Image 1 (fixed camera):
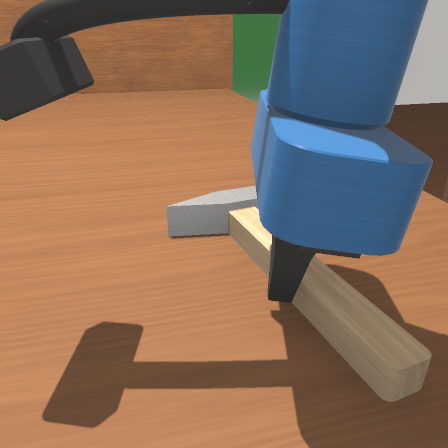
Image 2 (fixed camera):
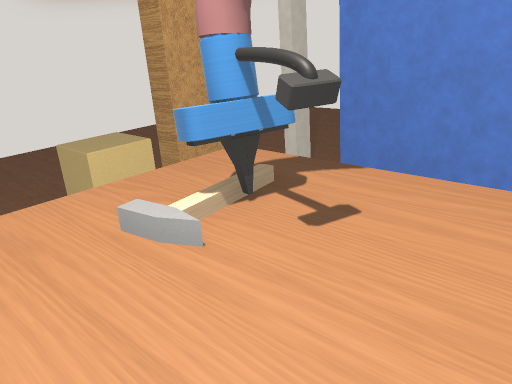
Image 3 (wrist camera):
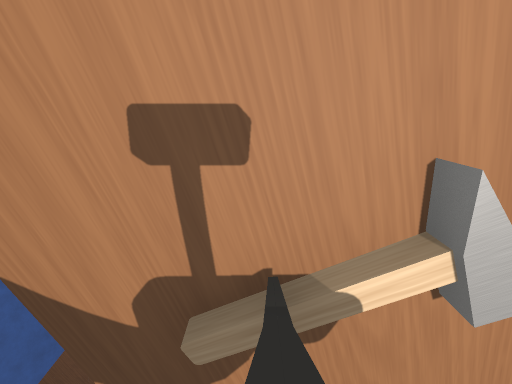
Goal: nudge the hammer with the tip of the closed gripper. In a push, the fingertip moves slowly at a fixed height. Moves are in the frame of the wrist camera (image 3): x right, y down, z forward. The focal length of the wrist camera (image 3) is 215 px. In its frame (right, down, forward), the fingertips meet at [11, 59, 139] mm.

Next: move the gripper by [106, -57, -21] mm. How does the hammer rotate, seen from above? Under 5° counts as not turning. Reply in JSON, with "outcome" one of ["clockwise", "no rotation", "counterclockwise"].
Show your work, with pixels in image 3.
The push goes from [272, 282] to [468, 194].
In image 3, it goes mostly right.
The center of mass is at [450, 260]. Projected to the push's height, it's at [444, 256].
The push's line passes above the center of mass.
Pushing right, above the center of mass, turns it clockwise.
Answer: {"outcome": "clockwise"}
